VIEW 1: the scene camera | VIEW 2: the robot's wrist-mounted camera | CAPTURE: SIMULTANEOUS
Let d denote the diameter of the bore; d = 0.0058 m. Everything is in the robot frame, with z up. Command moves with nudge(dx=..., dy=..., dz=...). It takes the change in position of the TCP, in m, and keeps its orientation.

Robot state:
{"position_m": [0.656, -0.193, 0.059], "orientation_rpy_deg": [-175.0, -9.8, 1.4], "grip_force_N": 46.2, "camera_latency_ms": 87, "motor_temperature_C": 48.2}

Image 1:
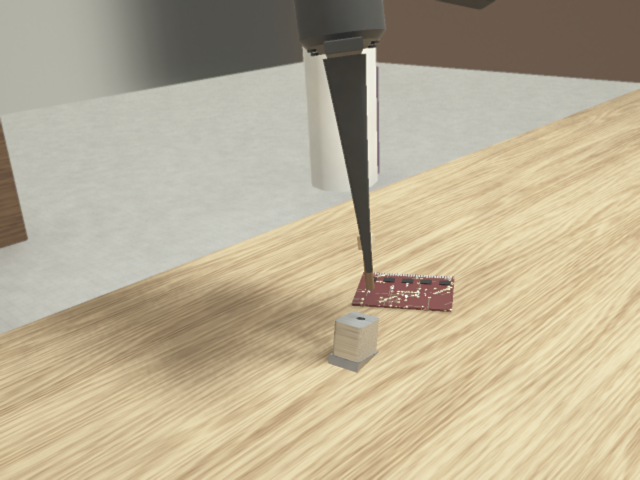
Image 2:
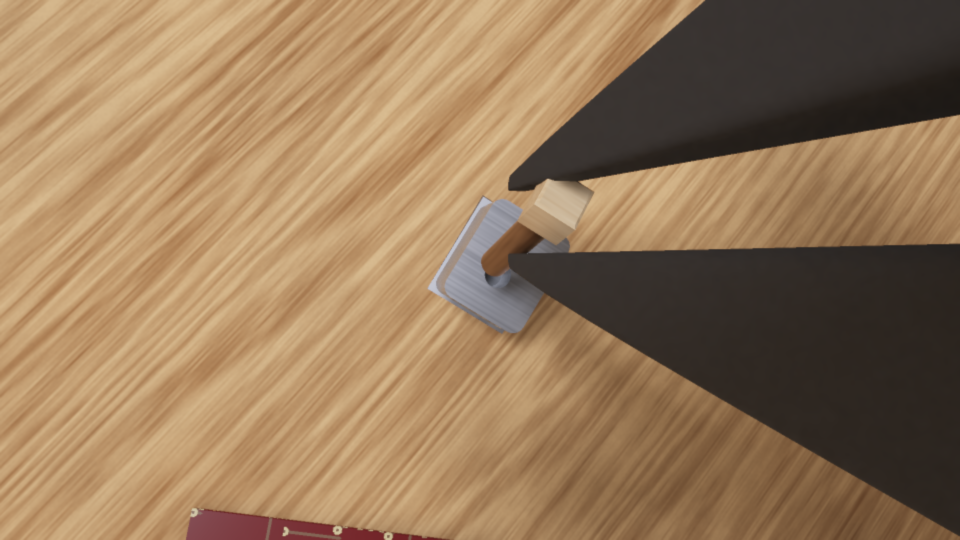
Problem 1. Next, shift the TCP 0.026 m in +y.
nudge(dx=0.000, dy=0.026, dz=0.000)
